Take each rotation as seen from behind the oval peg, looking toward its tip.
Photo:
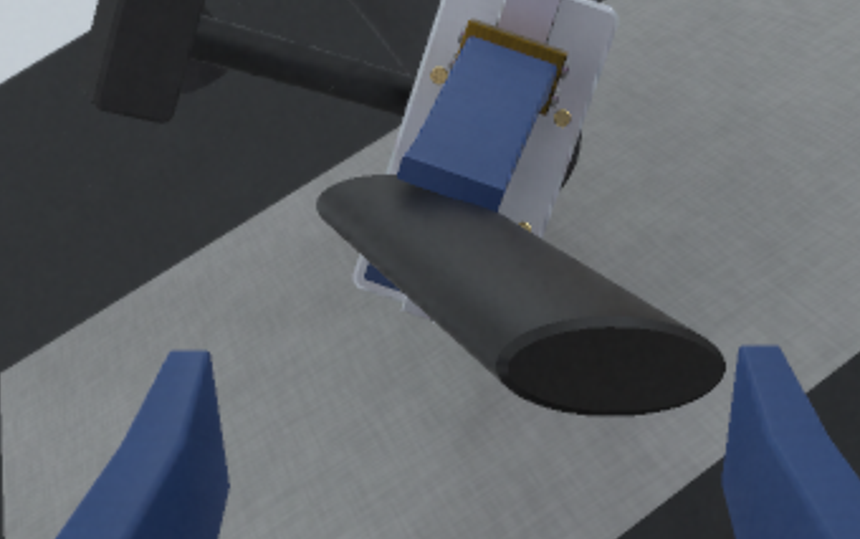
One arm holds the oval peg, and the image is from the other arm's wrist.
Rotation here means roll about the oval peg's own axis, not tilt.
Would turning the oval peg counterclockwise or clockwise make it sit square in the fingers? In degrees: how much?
Counterclockwise, 9°
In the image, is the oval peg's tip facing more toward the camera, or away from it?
Toward
